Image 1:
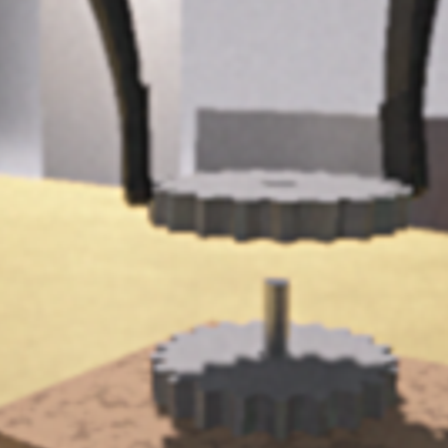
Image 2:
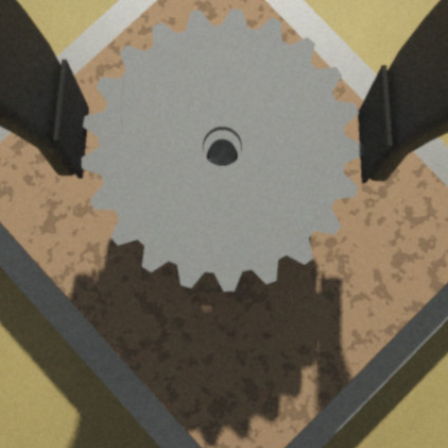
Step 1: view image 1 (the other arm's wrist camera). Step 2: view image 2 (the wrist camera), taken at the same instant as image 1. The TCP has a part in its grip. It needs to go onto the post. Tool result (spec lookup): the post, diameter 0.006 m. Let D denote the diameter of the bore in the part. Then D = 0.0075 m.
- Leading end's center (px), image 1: (278, 220)
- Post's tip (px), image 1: (277, 280)
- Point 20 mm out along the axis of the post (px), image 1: (279, 184)
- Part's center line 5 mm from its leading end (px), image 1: (279, 196)
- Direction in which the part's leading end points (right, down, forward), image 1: [-0.01, 0.97, 0.25]
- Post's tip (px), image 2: (222, 152)
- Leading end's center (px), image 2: (222, 148)
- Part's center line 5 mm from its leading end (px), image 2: (222, 147)
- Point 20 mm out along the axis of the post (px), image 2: (222, 146)
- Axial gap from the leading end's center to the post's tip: 12.6 mm
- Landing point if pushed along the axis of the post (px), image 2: (222, 152)
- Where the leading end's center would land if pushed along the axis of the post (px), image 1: (277, 280)
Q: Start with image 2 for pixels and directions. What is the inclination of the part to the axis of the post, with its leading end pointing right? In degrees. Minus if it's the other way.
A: 0
